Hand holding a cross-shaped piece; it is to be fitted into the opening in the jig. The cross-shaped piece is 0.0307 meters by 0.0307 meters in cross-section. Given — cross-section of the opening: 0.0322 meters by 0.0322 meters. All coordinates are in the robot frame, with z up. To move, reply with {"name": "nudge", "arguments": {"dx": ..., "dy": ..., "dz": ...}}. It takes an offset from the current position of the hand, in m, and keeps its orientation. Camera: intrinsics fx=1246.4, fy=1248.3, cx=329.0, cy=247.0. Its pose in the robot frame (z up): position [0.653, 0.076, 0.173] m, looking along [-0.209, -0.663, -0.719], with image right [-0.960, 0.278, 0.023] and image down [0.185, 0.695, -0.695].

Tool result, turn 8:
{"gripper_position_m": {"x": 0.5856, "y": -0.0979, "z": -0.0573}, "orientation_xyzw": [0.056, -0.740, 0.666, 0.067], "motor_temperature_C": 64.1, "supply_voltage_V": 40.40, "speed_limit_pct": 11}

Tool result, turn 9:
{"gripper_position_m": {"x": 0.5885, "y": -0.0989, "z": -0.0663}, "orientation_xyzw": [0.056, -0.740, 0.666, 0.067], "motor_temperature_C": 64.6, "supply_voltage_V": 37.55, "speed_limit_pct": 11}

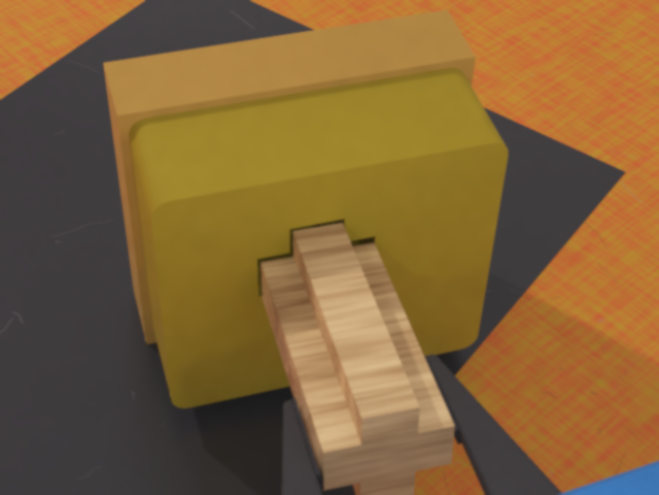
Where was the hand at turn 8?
{"x": 0.5856, "y": -0.0979, "z": -0.0573}
